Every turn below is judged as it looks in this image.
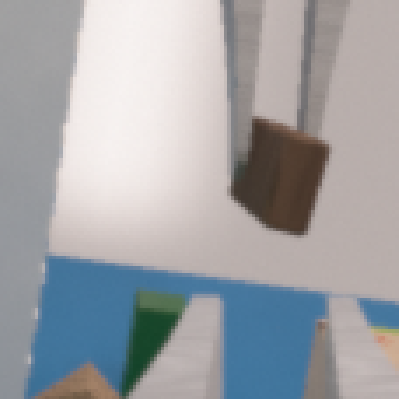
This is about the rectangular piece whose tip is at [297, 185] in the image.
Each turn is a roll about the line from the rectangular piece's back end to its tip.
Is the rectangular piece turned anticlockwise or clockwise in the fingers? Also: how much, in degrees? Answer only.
8° clockwise
